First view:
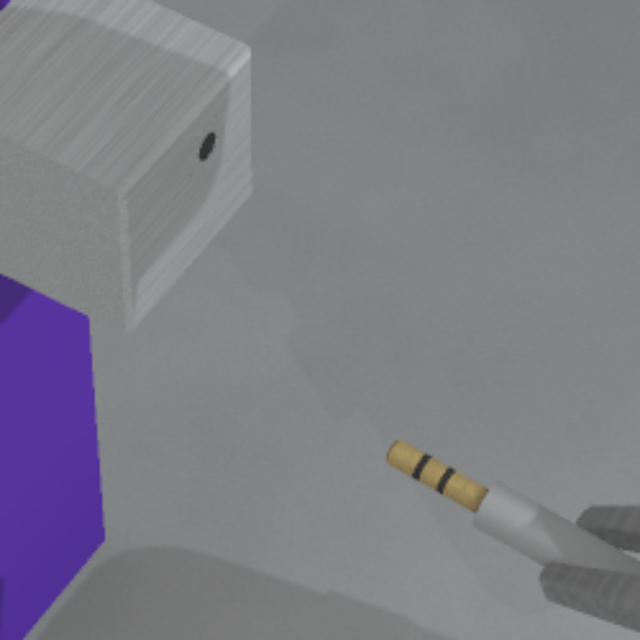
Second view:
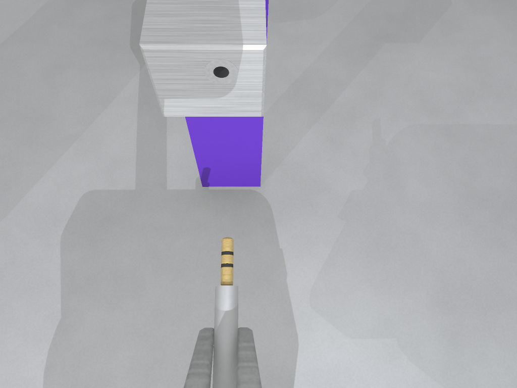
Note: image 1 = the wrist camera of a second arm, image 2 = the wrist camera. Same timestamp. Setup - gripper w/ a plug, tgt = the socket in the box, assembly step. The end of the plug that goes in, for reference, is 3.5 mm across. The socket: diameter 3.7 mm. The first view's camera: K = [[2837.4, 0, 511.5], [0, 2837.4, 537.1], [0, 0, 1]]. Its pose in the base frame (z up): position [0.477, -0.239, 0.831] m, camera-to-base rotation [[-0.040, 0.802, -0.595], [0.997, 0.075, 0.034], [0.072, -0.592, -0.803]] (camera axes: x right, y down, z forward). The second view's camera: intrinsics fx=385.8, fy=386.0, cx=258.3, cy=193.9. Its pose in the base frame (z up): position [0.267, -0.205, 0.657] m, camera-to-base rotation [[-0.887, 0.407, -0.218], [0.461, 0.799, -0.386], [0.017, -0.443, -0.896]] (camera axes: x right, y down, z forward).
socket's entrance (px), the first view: (207, 146)
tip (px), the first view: (390, 449)
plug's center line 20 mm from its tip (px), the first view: (526, 526)
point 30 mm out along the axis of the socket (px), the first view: (427, 249)
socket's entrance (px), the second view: (221, 72)
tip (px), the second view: (227, 238)
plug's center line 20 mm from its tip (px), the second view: (226, 308)
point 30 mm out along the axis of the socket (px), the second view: (216, 185)
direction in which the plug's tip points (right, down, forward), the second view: [-0.01, -0.94, 0.34]
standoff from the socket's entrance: 26.8 mm
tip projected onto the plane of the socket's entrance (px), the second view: (229, 160)
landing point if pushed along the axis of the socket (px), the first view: (211, 361)

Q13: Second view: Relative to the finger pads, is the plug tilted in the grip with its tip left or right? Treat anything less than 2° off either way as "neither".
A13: neither

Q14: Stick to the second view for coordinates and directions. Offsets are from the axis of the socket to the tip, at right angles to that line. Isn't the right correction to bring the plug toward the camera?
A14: Yes

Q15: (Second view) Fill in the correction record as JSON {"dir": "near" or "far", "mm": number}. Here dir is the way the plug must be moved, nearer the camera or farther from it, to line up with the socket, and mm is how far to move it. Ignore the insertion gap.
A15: {"dir": "near", "mm": 39.3}

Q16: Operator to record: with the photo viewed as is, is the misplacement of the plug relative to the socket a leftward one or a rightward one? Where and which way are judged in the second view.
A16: Rightward

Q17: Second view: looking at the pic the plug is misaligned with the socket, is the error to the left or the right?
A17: to the right

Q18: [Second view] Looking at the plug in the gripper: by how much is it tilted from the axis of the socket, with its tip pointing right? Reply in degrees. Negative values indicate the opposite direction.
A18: -0.6

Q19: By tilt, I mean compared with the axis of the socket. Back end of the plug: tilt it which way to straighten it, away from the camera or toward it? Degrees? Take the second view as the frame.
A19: Toward the camera, 6.3°

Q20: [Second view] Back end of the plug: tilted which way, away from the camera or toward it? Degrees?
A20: Away from the camera, 6.3°

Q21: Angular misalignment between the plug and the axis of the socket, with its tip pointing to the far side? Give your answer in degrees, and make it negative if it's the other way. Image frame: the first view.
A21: -5.1

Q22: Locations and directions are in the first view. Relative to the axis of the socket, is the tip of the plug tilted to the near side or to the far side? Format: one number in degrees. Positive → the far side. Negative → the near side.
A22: -5.1
